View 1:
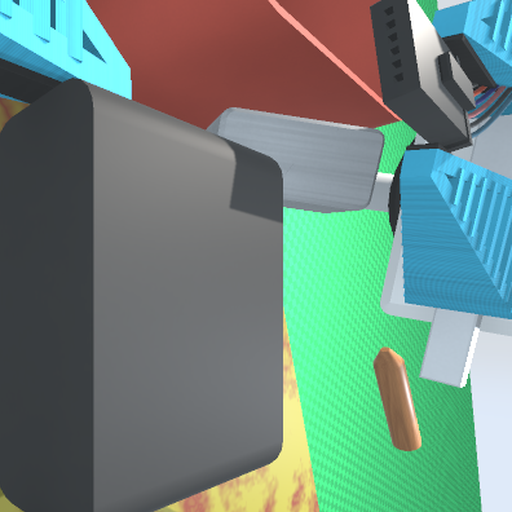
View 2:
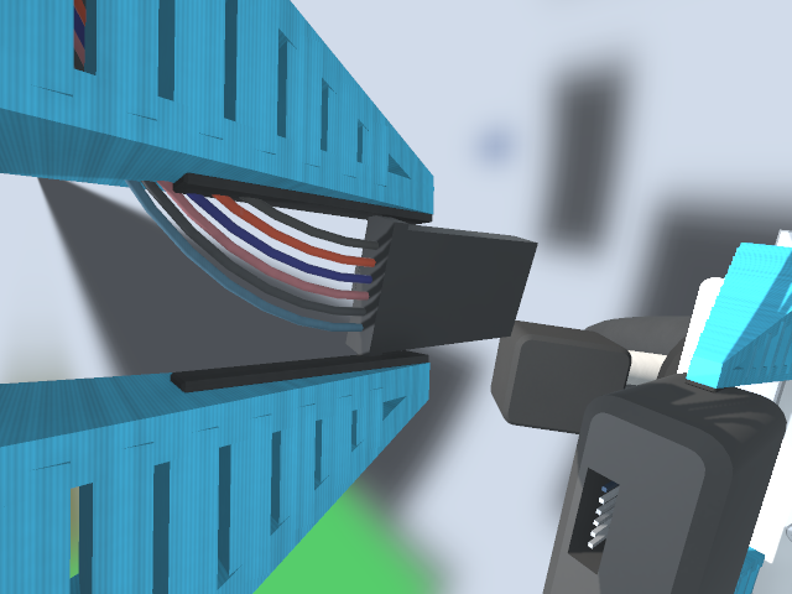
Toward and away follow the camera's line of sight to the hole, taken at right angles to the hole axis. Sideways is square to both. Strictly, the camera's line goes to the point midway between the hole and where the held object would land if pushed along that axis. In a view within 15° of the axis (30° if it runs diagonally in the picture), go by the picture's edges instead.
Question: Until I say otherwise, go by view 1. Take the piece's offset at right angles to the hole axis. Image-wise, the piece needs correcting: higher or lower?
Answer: Lower

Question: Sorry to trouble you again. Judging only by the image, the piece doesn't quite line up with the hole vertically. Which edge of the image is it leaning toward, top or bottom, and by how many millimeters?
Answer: Top, 37.0 mm

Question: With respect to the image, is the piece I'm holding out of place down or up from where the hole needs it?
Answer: up
